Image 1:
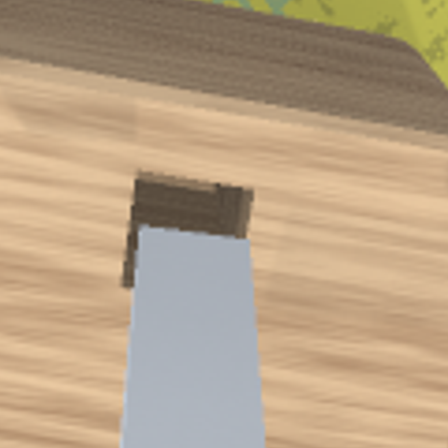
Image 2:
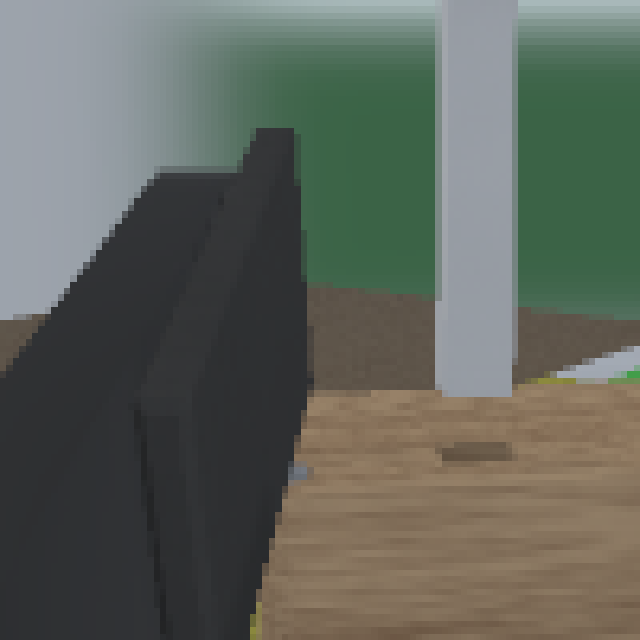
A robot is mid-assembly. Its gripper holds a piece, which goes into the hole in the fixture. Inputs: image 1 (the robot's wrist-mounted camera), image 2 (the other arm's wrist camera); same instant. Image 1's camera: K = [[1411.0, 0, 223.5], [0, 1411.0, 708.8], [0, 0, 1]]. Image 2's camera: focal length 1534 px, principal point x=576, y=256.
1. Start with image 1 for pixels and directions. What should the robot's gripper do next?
Swing the piece's back end 3 degrees right and 4 degrees towards the camera, pivoting on its tip. Turn it 2 degrees clockwise, as seen from its back end. Shift the piece 2 mm towards the camera. Then push it straight in.
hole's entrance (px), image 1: x=186, y=239
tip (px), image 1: x=188, y=285
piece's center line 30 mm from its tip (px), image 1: x=187, y=428
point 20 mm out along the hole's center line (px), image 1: x=193, y=305
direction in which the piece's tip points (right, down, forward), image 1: [-0.02, -0.64, 0.77]
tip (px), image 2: x=474, y=391
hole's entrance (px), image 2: x=476, y=452
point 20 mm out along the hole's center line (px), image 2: x=475, y=333
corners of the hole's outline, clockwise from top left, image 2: x=434, y=444, x=508, y=440, x=519, y=460, x=442, y=464
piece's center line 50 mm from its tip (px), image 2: x=476, y=88
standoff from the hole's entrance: 10 mm
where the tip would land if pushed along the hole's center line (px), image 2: x=474, y=449
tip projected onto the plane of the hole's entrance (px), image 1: x=184, y=254
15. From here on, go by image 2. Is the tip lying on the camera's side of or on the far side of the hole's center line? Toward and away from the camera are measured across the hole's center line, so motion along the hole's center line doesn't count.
far side
